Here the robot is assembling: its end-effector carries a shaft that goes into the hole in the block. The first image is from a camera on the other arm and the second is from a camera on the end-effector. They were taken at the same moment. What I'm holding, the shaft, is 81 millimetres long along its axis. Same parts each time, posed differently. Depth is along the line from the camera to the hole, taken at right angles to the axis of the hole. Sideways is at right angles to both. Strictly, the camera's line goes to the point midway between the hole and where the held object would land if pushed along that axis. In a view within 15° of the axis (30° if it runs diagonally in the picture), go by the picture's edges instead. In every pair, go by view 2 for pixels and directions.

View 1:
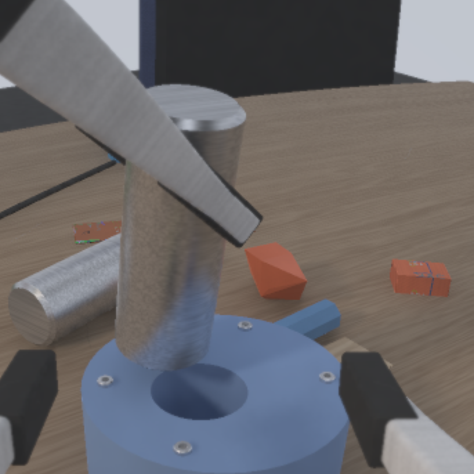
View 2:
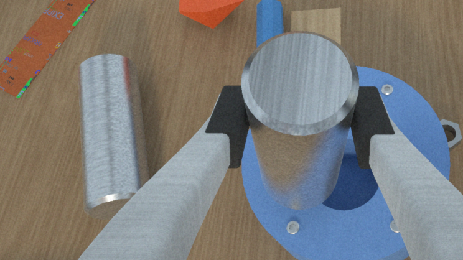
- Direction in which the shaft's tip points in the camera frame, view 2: [0.00, 0.45, 0.89]

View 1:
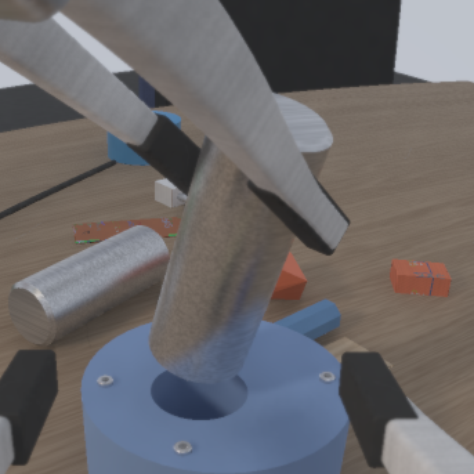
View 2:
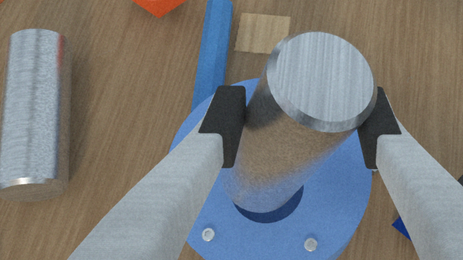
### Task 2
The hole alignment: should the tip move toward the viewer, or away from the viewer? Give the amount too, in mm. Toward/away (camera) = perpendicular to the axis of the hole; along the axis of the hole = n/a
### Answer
1.2 mm toward
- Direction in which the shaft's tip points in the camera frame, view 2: [-0.29, 0.47, 0.84]

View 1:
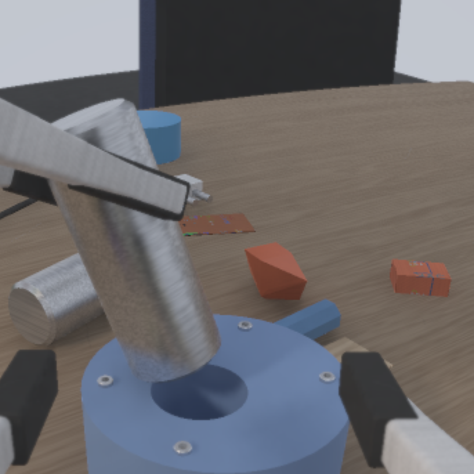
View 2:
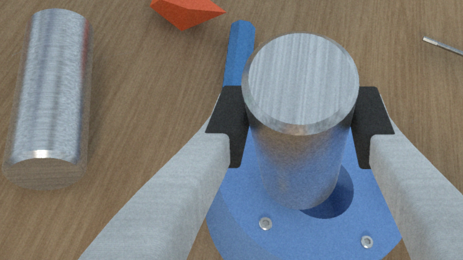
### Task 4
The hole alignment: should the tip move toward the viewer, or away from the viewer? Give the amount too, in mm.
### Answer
4.7 mm away
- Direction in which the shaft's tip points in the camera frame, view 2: [0.00, 0.45, 0.89]

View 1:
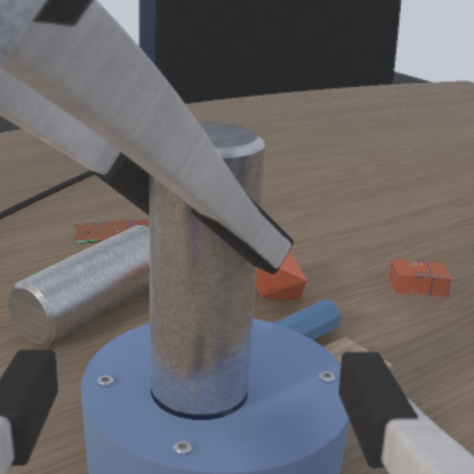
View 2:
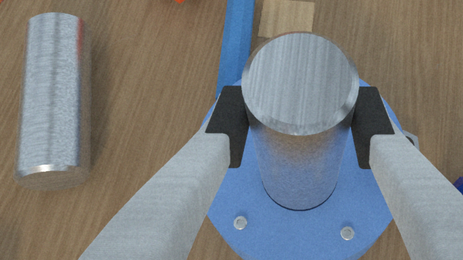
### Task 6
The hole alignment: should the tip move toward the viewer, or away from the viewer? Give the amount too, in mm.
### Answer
0.0 mm
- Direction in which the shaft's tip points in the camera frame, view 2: [0.00, 0.45, 0.89]

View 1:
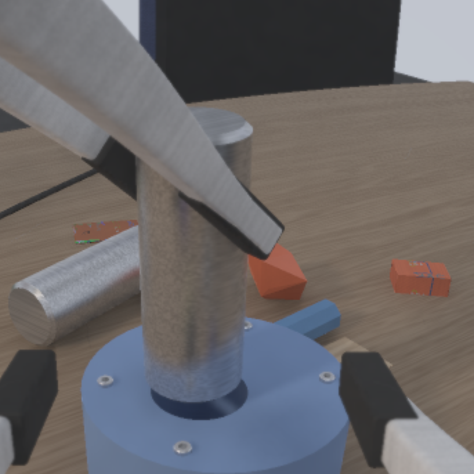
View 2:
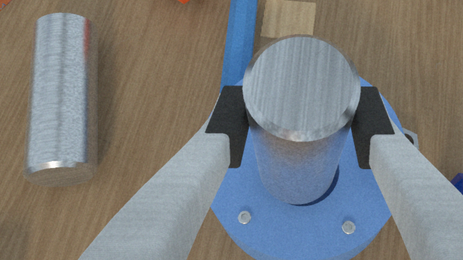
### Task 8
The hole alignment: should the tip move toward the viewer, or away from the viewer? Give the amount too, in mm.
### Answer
0.7 mm away
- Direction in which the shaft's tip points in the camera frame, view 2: [-0.02, 0.41, 0.91]

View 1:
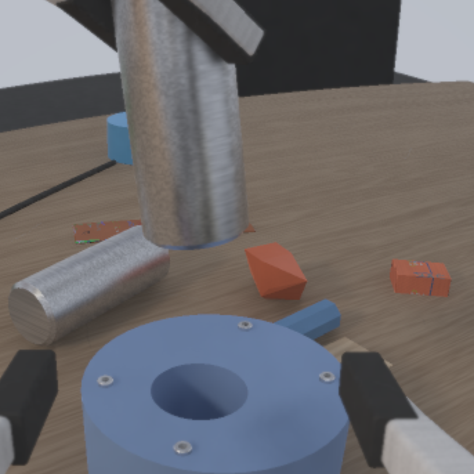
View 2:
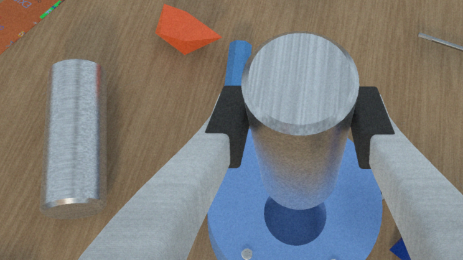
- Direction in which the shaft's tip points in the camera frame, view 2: [0.00, 0.45, 0.89]
